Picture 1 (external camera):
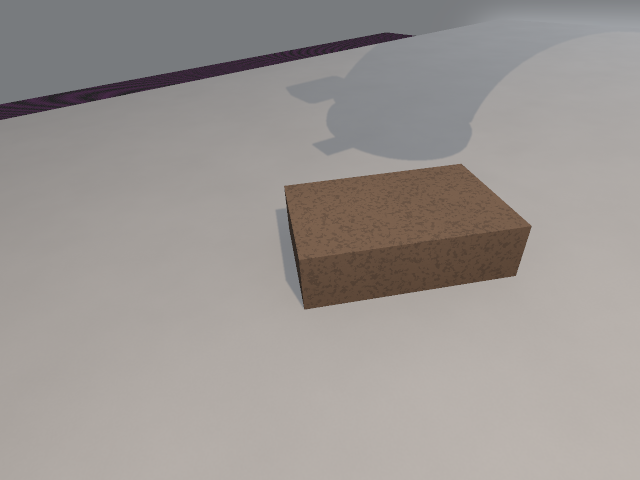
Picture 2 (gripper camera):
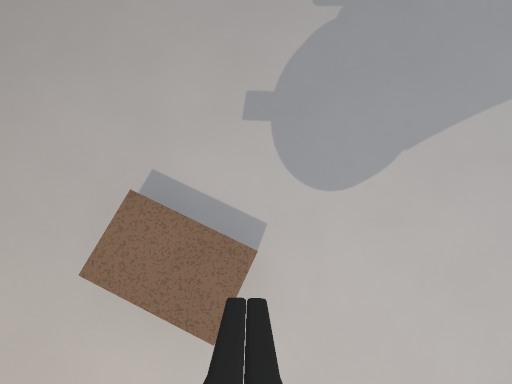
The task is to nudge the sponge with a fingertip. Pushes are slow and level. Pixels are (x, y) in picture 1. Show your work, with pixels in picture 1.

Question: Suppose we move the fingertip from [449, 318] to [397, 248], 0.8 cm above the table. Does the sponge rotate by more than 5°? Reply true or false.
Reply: Center of mass: [392, 227]
Looking along the push, its line passes 0.1 cm left of the center of mass.
That leaves almost no lever to turn it.
Answer: false
